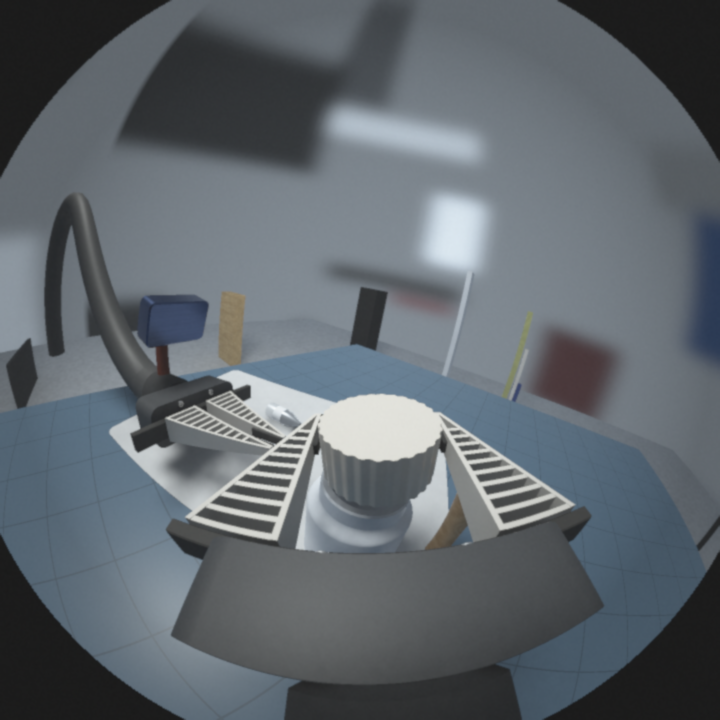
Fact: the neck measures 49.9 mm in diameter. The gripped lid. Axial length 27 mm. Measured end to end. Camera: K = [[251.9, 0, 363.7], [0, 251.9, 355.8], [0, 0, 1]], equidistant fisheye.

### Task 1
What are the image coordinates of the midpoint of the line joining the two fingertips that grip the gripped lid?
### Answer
[378, 419]

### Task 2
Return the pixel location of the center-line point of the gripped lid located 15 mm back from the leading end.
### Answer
[379, 442]

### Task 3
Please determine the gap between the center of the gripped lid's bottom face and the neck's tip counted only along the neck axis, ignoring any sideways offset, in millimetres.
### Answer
14.0

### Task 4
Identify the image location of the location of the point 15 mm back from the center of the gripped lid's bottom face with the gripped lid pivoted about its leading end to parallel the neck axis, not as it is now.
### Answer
[385, 442]

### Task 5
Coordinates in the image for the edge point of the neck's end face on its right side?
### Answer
[410, 492]

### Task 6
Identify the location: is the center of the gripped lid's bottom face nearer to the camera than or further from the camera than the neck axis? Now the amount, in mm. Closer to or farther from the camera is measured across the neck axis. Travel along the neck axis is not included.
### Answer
0.7 mm nearer

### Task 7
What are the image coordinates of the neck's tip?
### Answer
[367, 481]

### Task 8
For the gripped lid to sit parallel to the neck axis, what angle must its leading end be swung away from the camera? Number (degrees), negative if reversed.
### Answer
-3

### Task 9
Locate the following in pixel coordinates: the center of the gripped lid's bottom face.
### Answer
[378, 465]

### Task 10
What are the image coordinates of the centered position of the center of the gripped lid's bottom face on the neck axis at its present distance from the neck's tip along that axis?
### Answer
[372, 462]

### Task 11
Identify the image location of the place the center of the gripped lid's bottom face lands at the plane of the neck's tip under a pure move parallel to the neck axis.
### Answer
[372, 484]
